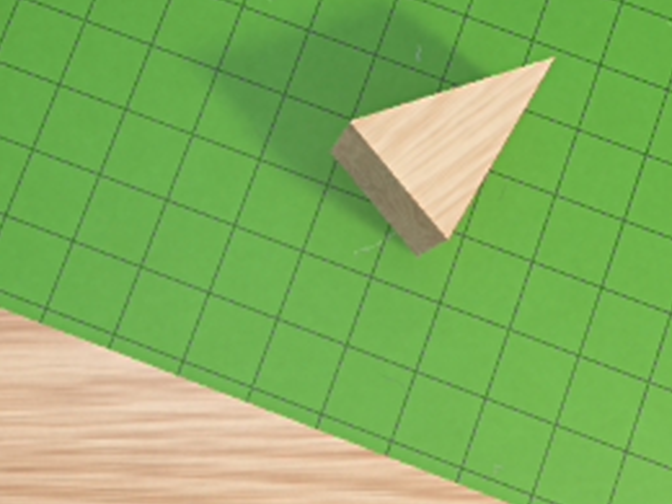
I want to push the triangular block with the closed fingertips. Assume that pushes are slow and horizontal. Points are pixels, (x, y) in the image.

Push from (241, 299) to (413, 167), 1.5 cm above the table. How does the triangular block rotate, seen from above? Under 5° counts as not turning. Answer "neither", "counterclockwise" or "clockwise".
neither
